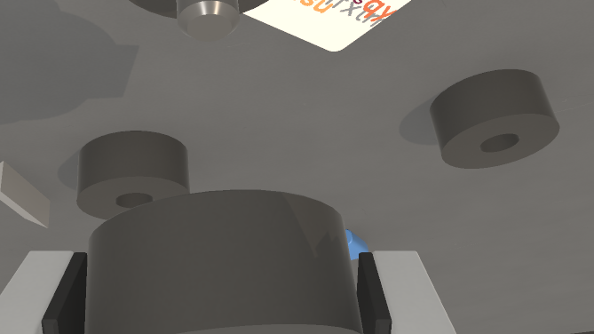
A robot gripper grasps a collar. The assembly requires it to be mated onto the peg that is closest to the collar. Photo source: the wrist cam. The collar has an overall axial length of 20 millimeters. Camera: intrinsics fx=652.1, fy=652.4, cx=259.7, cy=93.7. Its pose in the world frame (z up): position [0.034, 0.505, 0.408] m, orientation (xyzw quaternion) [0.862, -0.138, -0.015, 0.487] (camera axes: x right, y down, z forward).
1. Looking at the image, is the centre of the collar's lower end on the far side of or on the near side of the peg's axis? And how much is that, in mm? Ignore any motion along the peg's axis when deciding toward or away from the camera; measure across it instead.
Far side, 5 mm

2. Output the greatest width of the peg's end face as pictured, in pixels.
45 px

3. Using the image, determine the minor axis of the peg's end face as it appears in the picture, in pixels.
27 px

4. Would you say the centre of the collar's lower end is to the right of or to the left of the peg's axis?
Left

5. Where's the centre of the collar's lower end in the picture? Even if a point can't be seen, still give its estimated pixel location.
(218, 239)

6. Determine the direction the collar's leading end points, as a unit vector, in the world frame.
[0.01, 0.01, -1.00]

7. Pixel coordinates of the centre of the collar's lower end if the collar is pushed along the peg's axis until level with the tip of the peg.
(203, 43)

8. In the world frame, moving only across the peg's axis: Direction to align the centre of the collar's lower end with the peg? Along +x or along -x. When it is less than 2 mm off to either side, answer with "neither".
+x

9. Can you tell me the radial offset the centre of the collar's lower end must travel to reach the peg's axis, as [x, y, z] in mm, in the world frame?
[2.9, 4.4, 0.0]

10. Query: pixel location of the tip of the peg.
(209, 28)

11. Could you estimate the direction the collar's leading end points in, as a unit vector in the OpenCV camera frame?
[-0.10, -0.85, 0.52]

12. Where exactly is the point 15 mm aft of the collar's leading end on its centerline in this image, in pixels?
(224, 325)
